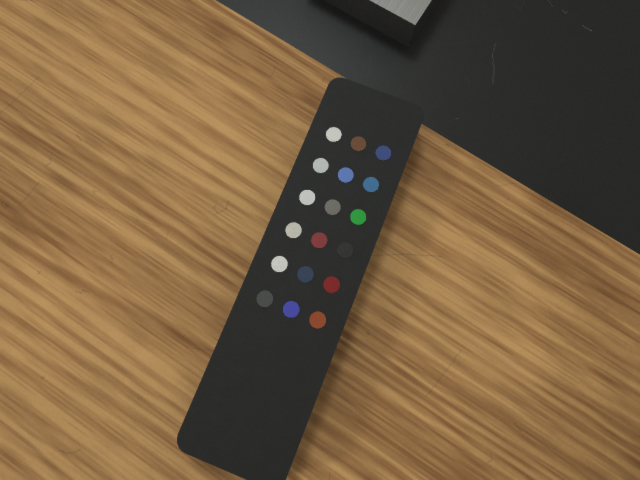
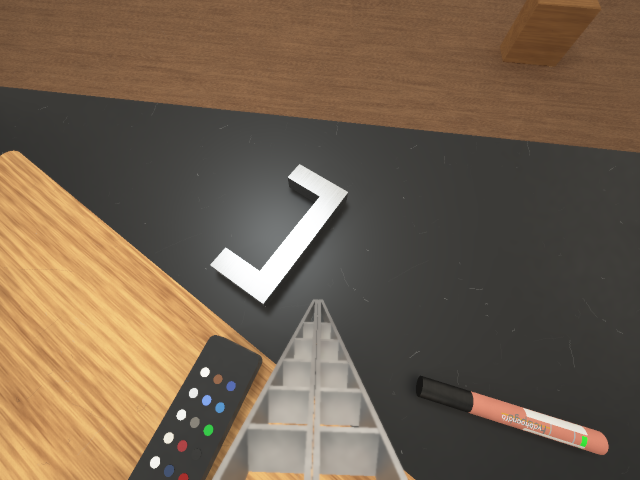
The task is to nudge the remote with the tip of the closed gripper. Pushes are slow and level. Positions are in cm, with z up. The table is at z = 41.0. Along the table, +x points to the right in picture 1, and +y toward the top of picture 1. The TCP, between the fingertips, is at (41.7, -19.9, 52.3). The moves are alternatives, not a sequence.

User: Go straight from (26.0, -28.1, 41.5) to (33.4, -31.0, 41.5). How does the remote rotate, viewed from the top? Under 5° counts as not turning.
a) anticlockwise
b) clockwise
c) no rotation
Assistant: a

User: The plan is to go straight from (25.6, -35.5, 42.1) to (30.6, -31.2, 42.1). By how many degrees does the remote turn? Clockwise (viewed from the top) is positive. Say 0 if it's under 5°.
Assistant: -15

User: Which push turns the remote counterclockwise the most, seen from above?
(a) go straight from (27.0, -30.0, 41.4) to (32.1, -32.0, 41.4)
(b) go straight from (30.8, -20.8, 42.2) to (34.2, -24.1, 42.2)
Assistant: (a)
